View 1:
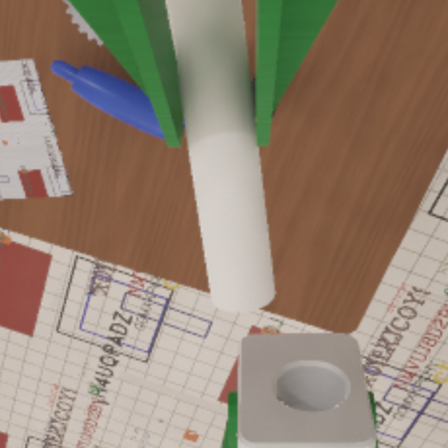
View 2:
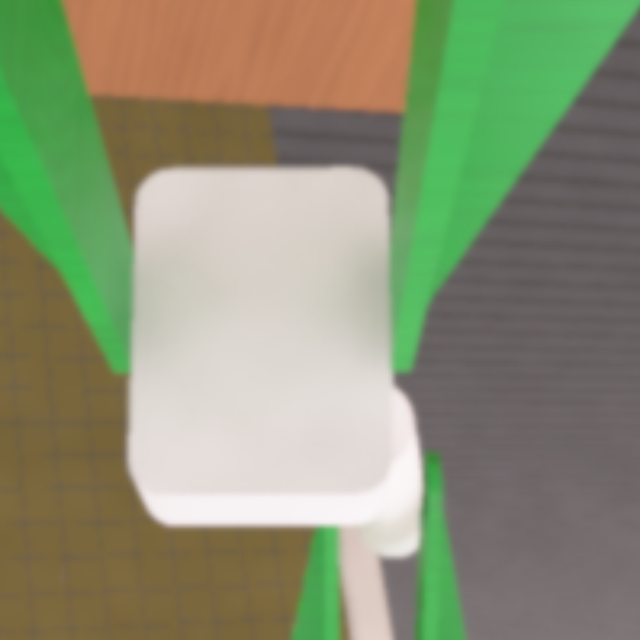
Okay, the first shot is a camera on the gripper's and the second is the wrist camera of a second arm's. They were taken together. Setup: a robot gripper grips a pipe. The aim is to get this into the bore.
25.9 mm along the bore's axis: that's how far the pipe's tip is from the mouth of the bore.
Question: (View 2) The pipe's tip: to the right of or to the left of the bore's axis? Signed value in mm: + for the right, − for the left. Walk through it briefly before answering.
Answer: Tip at (365, 425), bore at (250, 375)
Gap along the axis ≈ 25.9 mm
Pushed straight in, it lands at (371, 367)
Its miss has a component of 120.8 px to the right
Scale that way ≈ 7.41 px/mm
Offset = 120.8 / 7.41 = 16.3 mm
So: 16.3
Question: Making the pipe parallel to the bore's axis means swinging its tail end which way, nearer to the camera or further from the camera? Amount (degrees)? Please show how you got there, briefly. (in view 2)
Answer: Tip at (365, 425)
50 mm back along its center line: (383, 487)
If it were straight, that would be at (356, 505)
The difference has a component of 16.3 px further from the camera
At about 5.12 px/mm, that's 16.3 / 5.12 = 3.2 mm
Its tail end leans asin(3.2 / 50) = 4° that way, so its tip points nearer to the camera
So: 4° nearer
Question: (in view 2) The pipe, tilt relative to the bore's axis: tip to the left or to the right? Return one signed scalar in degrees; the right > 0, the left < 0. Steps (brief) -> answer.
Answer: Tip at (365, 425)
50 mm back along its center line: (383, 487)
If it were straight, that would be at (356, 505)
The difference has a component of 27.2 px to the right
At about 5.28 px/mm, that's 27.2 / 5.28 = 5.2 mm
Its tail end leans asin(5.2 / 50) = 6° that way, so its tip points to the left
So: -6
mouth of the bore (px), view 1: (310, 384)
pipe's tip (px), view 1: (243, 295)
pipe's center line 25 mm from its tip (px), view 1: (230, 197)
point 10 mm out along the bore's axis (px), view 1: (312, 352)
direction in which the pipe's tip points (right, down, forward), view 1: [0.12, 0.89, 0.43]
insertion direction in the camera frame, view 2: [-0.01, -0.24, -0.97]
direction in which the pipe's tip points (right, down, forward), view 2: [-0.11, -0.18, -0.98]
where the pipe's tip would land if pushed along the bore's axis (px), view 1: (244, 382)
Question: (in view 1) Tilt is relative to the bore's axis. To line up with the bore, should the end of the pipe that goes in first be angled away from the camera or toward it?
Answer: away
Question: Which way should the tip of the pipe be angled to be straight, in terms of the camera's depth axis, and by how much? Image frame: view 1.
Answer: Away from the camera, 4°
